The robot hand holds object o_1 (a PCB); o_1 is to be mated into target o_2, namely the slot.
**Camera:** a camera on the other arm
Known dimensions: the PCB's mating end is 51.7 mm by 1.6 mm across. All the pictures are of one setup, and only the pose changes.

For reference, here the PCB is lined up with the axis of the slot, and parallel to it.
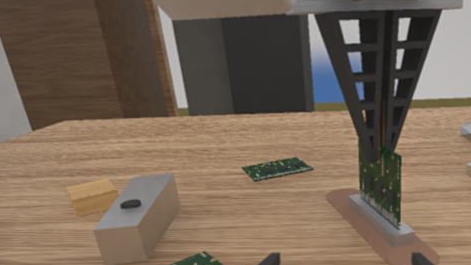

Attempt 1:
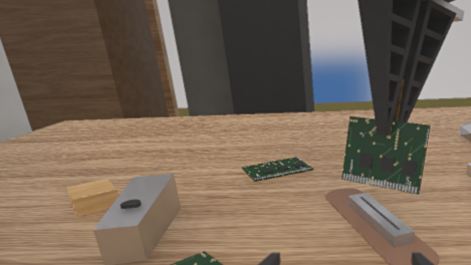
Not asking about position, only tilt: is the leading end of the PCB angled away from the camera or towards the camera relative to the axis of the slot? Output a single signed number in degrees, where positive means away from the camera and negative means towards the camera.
-14
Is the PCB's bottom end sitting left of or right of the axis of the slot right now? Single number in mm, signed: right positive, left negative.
0.4
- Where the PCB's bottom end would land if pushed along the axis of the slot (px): (378, 205)

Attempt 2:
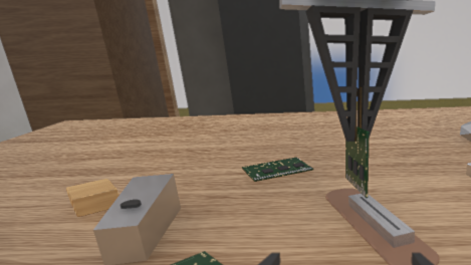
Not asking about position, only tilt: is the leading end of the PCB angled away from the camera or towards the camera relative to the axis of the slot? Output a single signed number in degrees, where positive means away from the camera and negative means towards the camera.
-6
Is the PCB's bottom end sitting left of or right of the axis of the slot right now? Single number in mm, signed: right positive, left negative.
-13.9
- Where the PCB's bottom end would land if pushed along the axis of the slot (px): (355, 193)

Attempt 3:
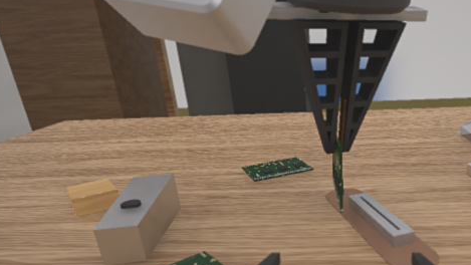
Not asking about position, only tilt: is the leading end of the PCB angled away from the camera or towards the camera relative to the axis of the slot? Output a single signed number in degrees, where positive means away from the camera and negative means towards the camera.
1
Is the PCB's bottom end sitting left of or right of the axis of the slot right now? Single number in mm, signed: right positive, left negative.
-25.3
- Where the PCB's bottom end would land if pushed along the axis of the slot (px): (337, 197)
